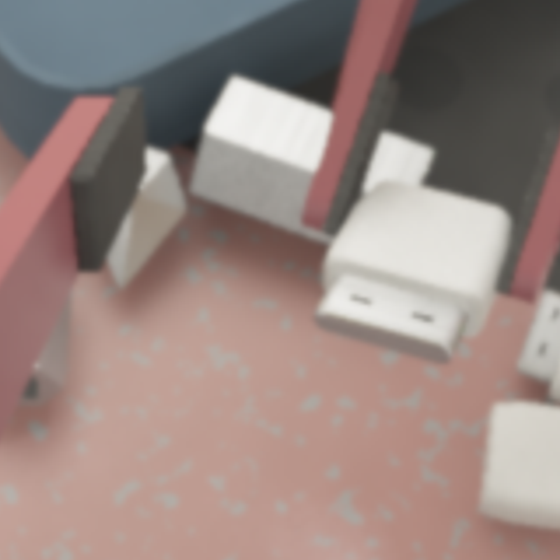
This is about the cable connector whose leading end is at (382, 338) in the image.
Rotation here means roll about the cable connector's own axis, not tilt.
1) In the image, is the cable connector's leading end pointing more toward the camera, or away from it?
toward

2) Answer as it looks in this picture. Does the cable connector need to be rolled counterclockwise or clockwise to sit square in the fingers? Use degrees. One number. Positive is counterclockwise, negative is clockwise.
-5
